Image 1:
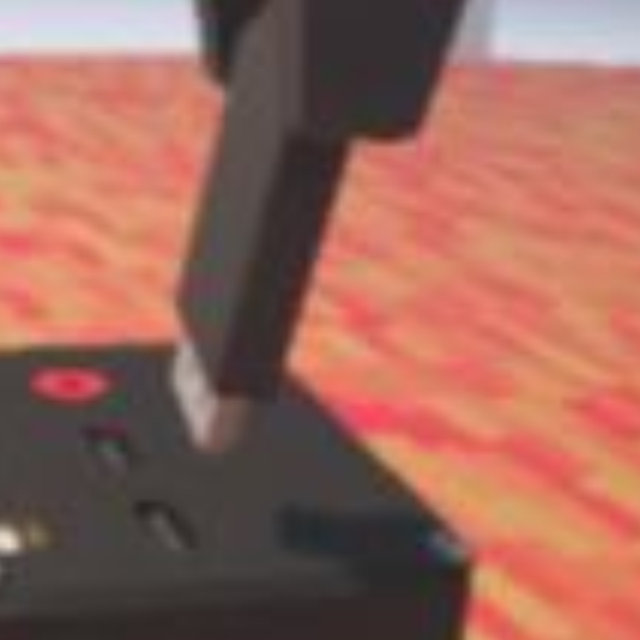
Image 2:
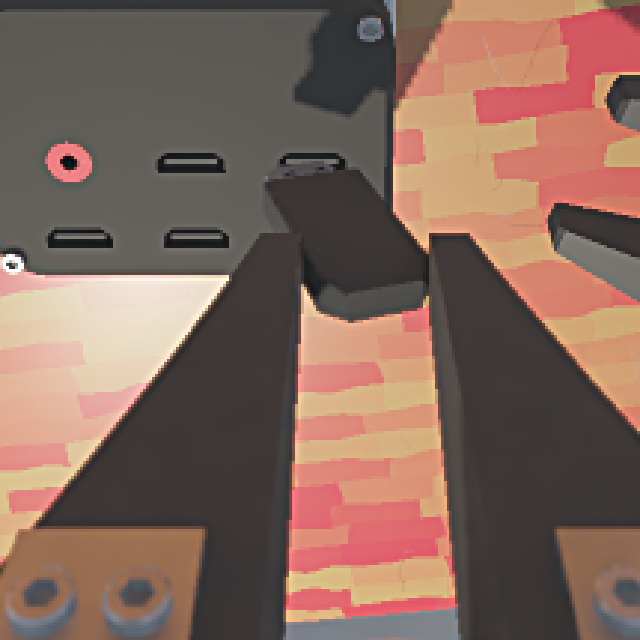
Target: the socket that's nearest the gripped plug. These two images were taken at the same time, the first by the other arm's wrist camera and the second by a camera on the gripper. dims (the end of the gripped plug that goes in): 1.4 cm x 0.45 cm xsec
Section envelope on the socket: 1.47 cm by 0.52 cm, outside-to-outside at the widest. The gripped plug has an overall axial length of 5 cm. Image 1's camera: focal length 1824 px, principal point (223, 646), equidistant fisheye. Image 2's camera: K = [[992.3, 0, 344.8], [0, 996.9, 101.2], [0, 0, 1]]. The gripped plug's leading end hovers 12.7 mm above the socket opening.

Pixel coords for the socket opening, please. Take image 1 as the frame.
(167, 525)

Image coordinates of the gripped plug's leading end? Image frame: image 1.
(205, 415)

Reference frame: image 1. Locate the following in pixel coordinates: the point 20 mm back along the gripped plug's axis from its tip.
(245, 270)

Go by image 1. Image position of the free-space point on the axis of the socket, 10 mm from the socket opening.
(172, 444)

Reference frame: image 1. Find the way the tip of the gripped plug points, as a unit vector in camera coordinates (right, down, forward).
[-0.22, 0.72, 0.66]

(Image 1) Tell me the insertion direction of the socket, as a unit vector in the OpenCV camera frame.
[-0.07, 0.89, 0.44]

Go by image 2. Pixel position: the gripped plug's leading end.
(299, 173)

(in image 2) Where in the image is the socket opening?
(312, 162)

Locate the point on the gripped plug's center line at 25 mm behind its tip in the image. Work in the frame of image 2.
(336, 229)

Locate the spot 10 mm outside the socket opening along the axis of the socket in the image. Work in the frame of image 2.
(310, 185)

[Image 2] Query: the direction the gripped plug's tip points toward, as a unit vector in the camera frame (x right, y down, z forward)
[-0.31, -0.33, 0.89]

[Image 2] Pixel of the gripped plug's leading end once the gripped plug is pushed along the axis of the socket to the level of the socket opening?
(301, 144)

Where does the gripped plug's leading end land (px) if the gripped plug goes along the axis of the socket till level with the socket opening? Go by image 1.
(198, 516)

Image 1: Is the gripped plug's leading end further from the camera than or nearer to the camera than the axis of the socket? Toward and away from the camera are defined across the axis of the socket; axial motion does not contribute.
Further

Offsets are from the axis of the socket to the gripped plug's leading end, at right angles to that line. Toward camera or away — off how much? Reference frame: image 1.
3 mm away from the camera.

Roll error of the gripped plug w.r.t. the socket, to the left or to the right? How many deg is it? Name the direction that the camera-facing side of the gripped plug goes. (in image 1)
0°

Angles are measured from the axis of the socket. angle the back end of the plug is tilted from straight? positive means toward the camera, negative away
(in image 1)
+16°

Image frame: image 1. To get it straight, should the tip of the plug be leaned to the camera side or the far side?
Lean it 16° to the camera side.

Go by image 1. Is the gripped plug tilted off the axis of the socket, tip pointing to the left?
Yes

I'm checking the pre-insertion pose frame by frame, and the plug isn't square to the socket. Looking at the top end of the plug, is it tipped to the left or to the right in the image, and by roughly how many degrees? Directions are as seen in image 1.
To the right, about 9°
